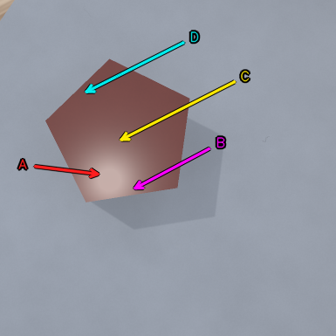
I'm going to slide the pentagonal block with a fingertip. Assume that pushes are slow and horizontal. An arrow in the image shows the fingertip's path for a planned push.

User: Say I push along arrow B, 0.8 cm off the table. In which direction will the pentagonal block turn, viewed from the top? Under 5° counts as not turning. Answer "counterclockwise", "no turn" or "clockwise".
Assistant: clockwise
